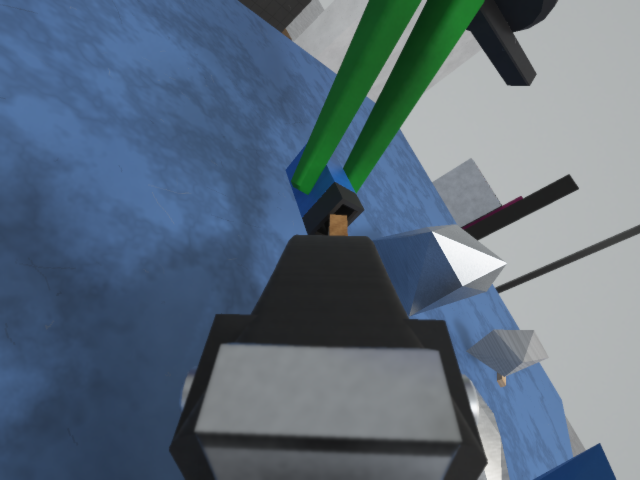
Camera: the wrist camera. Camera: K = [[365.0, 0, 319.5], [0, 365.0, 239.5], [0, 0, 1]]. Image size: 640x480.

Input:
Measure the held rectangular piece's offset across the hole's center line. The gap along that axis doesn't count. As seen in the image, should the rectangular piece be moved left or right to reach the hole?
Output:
Right
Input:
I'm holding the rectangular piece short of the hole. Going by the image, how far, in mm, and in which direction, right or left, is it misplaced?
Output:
0.7 mm, left
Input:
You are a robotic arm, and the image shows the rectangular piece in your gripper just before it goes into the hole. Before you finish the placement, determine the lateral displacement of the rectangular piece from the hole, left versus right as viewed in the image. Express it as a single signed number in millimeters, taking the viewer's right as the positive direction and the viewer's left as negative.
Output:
-0.7 mm
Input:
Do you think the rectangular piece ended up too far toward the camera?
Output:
No
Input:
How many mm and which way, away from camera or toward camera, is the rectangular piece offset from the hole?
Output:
1.4 mm away from the camera.
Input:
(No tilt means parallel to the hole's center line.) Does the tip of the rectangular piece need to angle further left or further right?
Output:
Further left
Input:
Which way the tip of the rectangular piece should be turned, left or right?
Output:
It should be turned to the left.
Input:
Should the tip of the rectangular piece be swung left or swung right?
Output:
It should be swung left.
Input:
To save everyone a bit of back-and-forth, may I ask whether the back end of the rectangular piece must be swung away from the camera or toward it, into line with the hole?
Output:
Away
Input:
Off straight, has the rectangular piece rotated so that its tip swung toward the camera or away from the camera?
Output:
Away from the camera
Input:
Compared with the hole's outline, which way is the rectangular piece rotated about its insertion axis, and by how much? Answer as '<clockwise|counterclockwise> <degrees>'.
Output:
counterclockwise 35
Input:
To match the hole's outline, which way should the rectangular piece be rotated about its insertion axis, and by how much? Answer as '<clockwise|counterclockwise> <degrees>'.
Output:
clockwise 35
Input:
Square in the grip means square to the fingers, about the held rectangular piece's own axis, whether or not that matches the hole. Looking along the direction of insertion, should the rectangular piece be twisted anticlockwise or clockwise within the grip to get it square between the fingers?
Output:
anticlockwise
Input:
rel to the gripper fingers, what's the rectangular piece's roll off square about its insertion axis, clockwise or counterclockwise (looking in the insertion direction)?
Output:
clockwise
